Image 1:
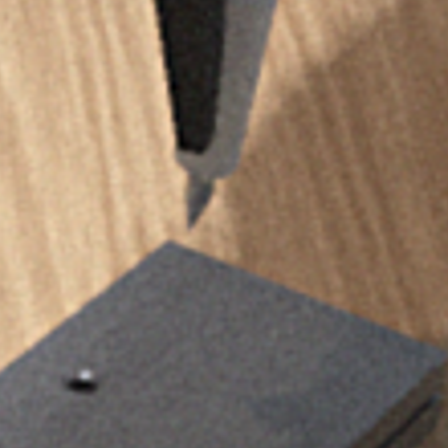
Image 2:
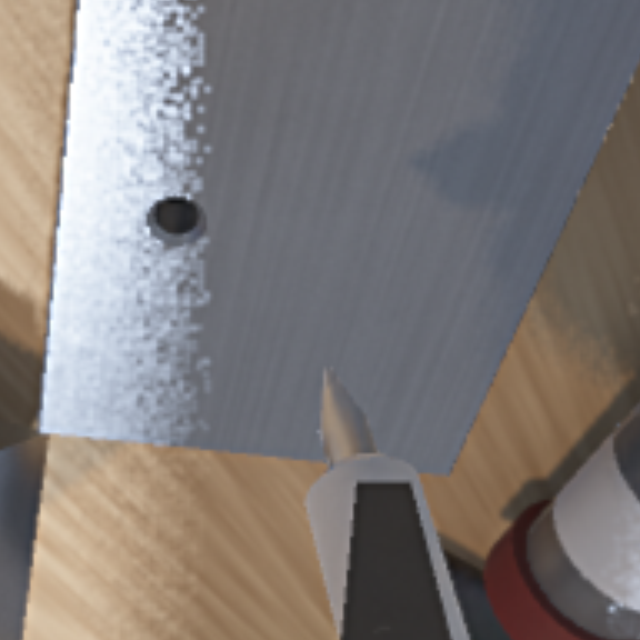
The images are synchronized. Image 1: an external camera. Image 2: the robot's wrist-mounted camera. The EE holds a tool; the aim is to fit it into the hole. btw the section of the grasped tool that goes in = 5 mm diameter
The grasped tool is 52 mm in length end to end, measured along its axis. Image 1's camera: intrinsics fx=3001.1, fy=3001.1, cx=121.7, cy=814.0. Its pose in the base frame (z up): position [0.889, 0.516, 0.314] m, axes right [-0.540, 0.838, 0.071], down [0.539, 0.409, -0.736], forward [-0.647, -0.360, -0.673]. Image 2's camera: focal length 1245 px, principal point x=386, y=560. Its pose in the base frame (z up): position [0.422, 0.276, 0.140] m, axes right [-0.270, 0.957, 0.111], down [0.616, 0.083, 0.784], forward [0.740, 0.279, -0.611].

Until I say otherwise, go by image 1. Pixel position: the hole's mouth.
x=82, y=382

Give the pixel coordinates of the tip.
x=189, y=228

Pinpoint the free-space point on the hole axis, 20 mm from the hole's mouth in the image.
x=89, y=284

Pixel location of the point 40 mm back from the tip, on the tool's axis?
x=233, y=34

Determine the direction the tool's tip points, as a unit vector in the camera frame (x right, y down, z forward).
[-0.16, 0.62, 0.77]

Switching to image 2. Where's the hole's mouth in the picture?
x=176, y=221

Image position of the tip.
x=327, y=369

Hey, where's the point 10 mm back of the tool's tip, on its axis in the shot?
x=349, y=448

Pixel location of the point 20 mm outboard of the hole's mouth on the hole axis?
x=178, y=335

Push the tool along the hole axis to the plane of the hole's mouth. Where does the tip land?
x=305, y=178

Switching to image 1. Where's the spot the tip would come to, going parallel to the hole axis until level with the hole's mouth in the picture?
x=174, y=387

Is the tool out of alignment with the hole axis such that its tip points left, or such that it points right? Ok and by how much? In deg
left, 5°

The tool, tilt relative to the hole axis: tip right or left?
left

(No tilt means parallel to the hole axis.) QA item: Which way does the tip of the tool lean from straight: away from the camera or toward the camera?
The tip leans 9° away from the camera.

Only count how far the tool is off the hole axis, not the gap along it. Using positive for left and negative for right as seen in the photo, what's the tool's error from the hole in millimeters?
-16.1 mm

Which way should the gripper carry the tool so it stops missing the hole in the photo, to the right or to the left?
It should carry it to the left.
